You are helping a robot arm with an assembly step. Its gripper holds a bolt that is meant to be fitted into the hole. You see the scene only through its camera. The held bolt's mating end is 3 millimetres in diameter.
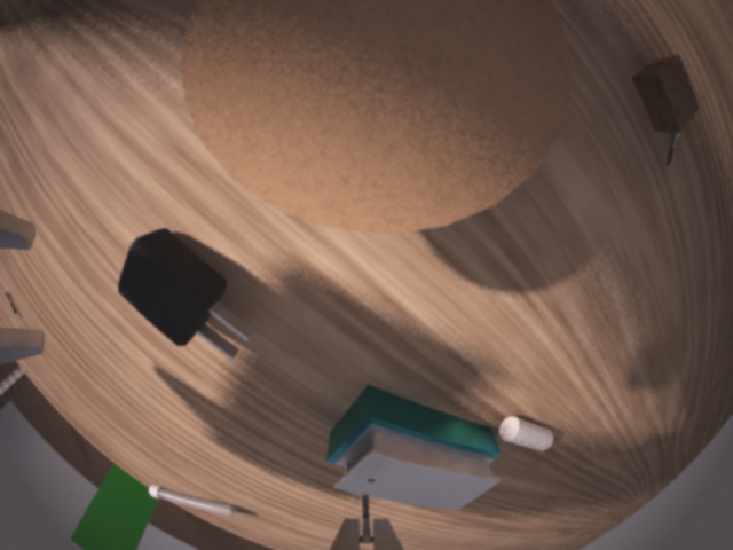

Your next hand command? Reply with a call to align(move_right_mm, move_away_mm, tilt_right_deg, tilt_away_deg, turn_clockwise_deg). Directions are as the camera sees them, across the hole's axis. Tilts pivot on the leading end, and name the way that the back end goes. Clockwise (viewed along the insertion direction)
align(2.5, -1.3, -1, -3, 0)
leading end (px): [365, 495]
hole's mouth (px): [371, 481]
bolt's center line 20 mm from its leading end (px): [366, 539]
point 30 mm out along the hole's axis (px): [372, 545]
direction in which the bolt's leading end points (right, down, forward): [-0.02, -0.39, 0.92]
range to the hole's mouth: 13.1 cm
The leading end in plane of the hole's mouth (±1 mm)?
no
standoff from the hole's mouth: 7 mm
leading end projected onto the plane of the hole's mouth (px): [365, 482]
